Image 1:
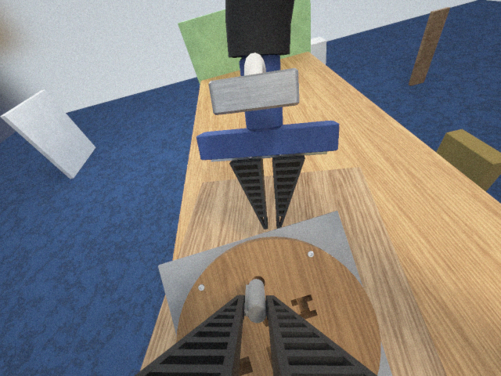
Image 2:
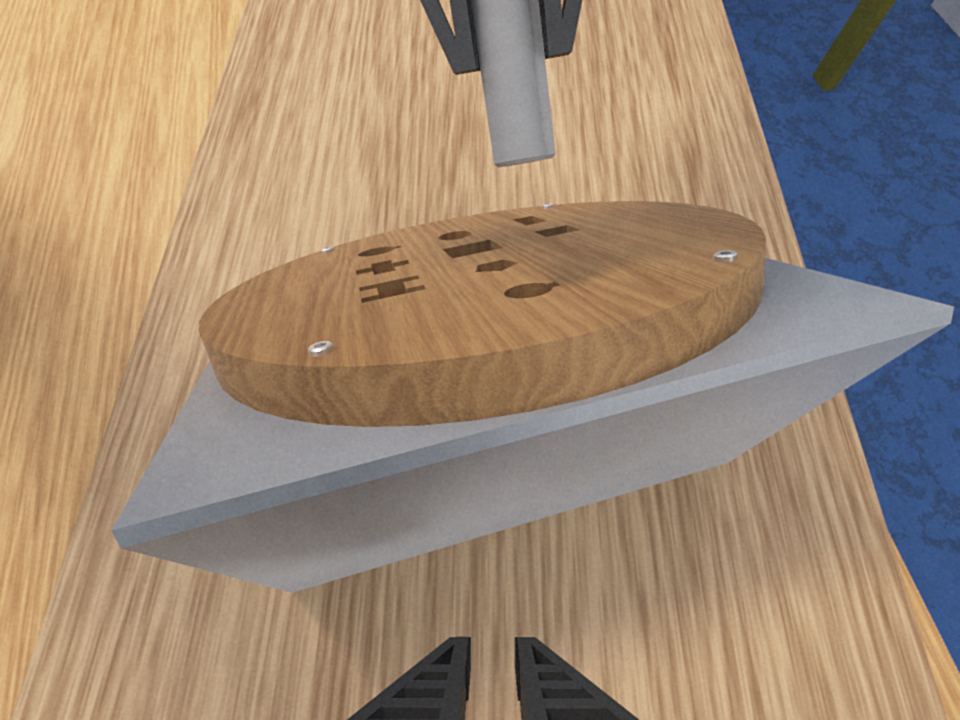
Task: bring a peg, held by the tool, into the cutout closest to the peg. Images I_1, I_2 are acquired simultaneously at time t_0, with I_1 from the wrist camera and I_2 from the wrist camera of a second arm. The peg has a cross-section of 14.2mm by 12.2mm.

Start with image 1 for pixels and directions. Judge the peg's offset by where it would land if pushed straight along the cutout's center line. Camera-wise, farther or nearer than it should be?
Nearer

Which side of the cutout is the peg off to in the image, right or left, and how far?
Left, 1.6 mm

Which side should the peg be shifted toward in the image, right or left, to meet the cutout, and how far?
Right, 1.6 mm

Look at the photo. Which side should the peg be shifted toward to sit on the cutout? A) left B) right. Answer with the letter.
B

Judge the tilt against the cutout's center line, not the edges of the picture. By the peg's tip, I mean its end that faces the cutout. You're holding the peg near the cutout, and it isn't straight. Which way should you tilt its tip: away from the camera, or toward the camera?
away

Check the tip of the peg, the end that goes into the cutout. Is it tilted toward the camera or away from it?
Toward the camera

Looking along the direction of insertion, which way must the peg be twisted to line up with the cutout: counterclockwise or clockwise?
counterclockwise

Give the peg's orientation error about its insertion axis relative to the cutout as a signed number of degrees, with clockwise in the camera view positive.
17°

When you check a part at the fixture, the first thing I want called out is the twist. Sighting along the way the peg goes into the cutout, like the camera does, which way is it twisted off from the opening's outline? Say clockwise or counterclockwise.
clockwise
